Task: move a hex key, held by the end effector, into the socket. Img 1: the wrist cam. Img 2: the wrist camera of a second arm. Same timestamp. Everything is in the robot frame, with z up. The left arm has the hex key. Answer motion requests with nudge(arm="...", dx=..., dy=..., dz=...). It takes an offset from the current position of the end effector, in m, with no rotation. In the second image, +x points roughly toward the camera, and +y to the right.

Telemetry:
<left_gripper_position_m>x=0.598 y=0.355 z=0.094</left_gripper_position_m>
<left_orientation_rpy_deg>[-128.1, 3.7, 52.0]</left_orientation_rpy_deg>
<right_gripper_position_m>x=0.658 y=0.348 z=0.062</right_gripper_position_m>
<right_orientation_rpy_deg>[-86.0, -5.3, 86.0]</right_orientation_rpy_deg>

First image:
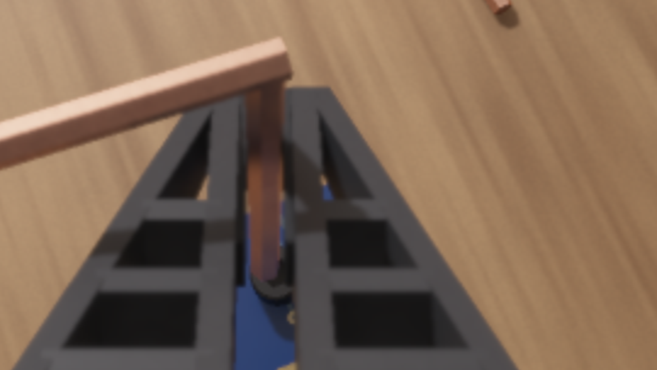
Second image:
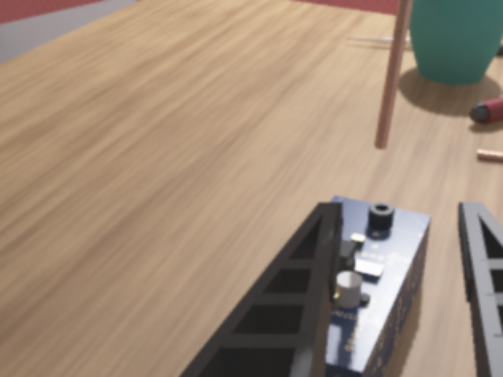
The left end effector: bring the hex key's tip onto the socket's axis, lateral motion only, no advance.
nudge(arm="left", dx=-0.003, dy=0.002, dz=0.000)
